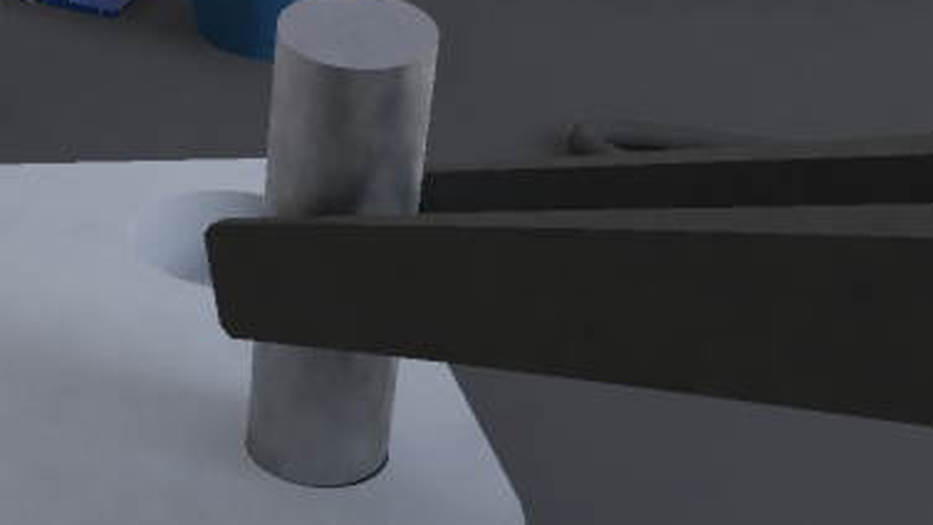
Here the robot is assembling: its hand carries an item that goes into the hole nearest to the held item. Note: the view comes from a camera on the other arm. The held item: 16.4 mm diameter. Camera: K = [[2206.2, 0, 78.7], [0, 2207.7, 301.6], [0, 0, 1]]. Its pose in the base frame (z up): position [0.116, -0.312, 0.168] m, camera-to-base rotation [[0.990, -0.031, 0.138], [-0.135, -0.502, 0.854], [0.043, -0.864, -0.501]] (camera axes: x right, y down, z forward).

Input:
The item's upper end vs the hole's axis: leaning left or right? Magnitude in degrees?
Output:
1 deg left
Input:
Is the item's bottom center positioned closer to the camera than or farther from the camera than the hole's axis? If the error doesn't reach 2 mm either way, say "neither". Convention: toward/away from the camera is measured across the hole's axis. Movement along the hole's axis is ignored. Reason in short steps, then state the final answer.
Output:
Bottom at (317, 439), hole at (317, 446)
Gap along the axis ≈ 1.0 mm
Pushed straight in, it lands at (316, 446)
Its miss has a component of 0.1 px farther from the camera
Scale that way ≈ 4.74 px/mm
Offset = 0.1 / 4.74 = 0.0 mm
Answer: neither
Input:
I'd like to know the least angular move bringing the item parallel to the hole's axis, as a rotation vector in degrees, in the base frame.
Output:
[-5, 2, 0]
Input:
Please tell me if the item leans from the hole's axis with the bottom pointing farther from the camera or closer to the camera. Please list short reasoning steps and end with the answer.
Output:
If it were straight, the item would be seen about 57° from end-on
It's seen about 51° from end-on
Its upper end leans 57 - 51 = 6° closer to the camera, so its bottom points farther from the camera
Answer: Farther
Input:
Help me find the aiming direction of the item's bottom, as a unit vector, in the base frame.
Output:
[0.04, 0.09, -0.99]
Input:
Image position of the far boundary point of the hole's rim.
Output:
(321, 408)
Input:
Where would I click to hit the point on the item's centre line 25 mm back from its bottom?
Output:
(334, 261)
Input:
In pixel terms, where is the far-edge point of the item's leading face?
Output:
(322, 396)
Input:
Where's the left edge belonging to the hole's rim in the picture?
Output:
(245, 438)
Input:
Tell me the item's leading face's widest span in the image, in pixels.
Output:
142
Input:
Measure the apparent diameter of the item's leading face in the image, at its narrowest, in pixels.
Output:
88
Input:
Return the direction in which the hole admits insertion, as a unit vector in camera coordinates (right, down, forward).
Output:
[-0.04, 0.86, 0.50]
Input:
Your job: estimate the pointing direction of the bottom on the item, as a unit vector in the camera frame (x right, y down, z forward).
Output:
[-0.01, 0.81, 0.58]
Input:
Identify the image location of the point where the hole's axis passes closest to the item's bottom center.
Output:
(317, 439)
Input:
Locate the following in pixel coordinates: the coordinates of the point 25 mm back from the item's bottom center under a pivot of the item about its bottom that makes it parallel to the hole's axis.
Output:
(339, 250)
